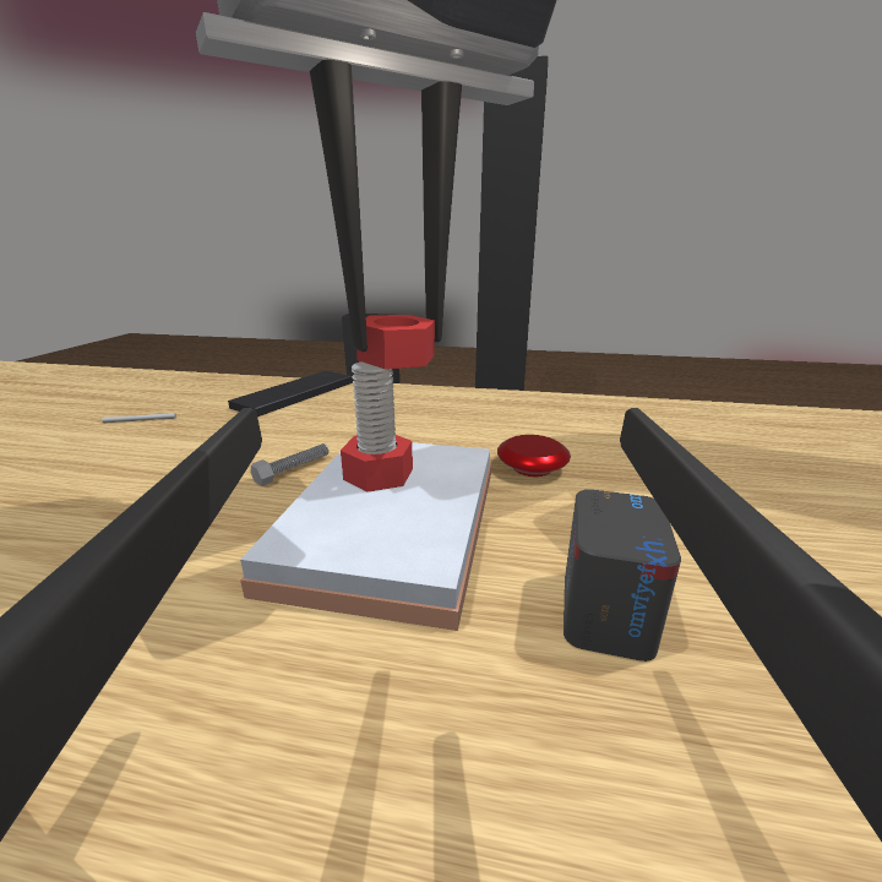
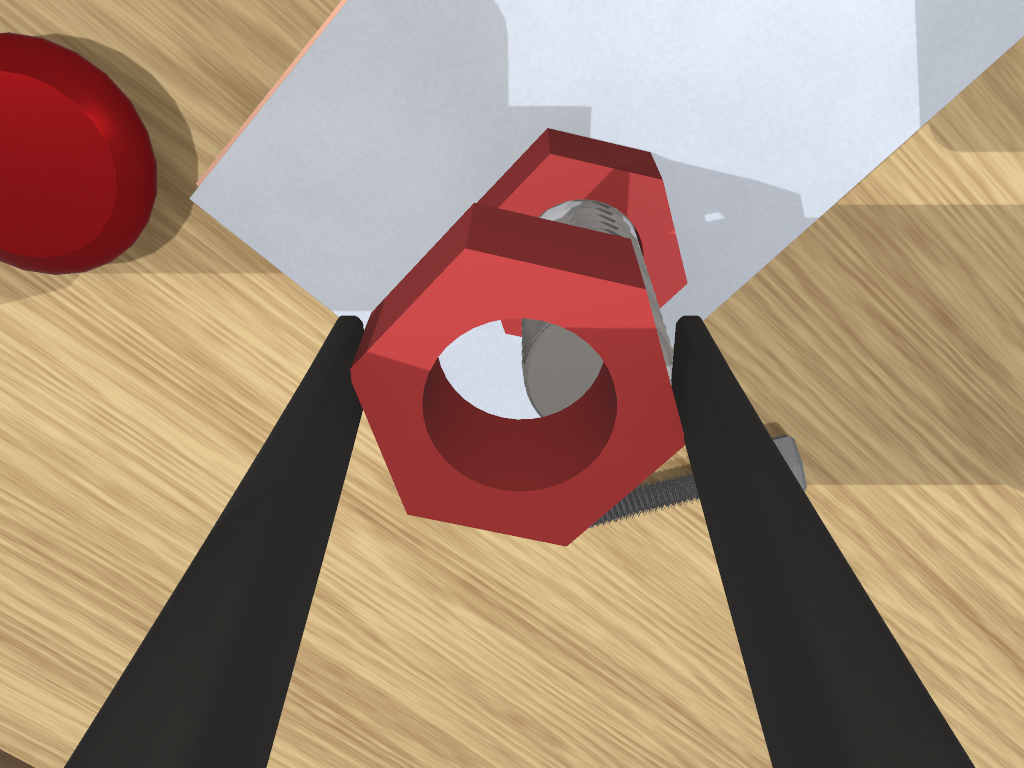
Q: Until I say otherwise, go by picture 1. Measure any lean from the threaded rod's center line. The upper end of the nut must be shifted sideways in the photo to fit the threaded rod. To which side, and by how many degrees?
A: Left, 2°
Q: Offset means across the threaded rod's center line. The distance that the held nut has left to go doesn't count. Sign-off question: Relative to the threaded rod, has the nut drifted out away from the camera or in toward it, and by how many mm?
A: In toward the camera, 1.6 mm
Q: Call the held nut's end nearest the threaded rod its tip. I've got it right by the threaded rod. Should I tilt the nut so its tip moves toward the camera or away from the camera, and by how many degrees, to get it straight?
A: Tip toward the camera, 2°
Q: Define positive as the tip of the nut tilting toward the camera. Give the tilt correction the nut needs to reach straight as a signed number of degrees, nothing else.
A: 2
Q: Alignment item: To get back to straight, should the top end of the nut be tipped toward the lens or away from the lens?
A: The top end should be tipped 2° away from the lens.
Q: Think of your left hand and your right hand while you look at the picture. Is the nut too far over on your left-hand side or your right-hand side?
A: It's too far over on the right-hand side.
